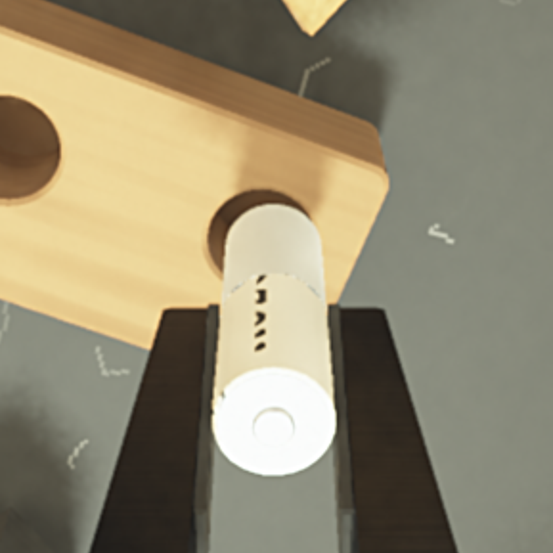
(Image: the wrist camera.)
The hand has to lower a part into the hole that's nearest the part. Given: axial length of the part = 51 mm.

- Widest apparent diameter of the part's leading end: 95 px
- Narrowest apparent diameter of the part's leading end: 86 px
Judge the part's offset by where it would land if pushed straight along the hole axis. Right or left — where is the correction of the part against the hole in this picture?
Left
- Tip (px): (273, 247)
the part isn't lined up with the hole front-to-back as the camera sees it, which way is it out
forward, toward the camera
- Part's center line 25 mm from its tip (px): (273, 324)
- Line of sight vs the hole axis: 23.8°
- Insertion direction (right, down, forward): [0.00, -0.38, 0.93]
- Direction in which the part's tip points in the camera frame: [0.00, -0.38, 0.93]
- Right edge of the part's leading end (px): (321, 248)
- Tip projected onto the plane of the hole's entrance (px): (273, 222)
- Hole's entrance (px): (261, 241)
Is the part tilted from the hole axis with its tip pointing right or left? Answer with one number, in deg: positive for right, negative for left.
0.0
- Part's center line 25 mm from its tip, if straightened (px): (273, 324)
